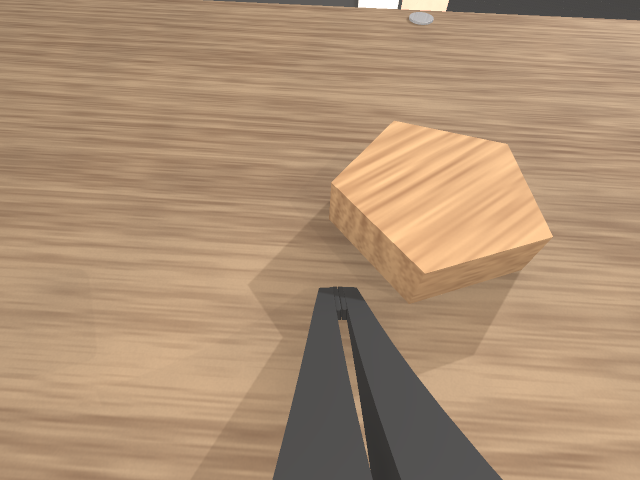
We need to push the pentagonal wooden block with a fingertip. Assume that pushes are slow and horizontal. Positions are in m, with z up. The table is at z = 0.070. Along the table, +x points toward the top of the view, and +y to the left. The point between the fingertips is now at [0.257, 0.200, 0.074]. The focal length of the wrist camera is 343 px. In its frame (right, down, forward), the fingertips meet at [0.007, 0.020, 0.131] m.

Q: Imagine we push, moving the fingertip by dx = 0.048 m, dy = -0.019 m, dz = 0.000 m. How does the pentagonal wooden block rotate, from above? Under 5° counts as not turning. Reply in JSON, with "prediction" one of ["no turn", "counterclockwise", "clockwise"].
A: {"prediction": "clockwise"}
